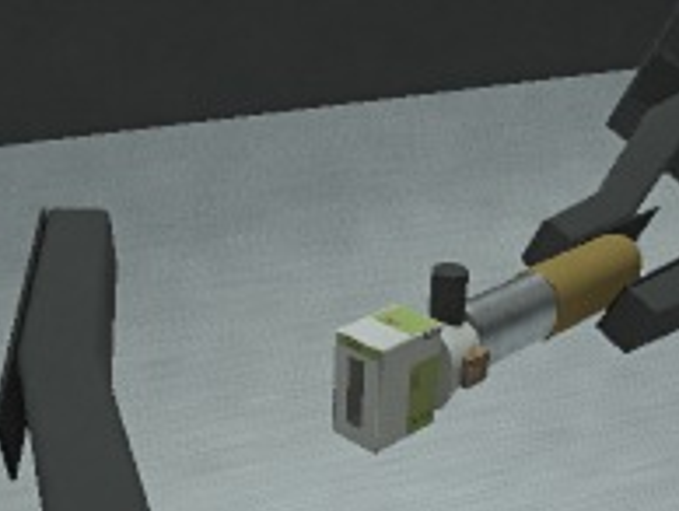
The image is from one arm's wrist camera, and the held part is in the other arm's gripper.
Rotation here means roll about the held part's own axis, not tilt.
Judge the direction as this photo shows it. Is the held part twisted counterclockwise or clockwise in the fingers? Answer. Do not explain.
Counterclockwise
